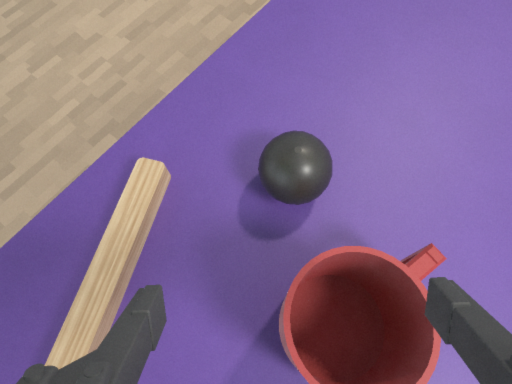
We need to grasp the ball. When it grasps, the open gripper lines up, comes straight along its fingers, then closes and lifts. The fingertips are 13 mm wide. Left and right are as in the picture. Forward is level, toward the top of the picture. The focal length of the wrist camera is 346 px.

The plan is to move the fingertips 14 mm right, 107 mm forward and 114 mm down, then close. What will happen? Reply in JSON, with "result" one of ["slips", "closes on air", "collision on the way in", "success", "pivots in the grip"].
{"result": "success"}

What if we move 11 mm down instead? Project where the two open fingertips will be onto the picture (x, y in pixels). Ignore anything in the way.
(172, 305) and (414, 299)
